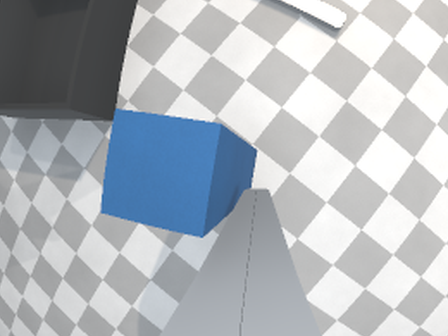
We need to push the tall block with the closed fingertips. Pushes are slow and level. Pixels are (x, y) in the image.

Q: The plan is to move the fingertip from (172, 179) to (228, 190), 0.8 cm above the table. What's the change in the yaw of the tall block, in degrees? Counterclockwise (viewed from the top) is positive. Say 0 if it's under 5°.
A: 48
